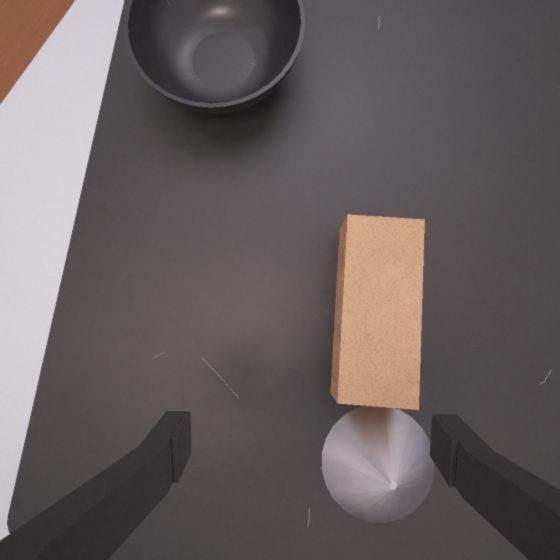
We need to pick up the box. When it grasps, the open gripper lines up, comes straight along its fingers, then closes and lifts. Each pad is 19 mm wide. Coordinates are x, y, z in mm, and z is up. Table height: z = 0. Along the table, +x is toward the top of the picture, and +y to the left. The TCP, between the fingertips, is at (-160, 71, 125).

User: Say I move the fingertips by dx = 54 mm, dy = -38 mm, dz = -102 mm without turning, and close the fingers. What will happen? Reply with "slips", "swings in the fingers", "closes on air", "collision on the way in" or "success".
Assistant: success
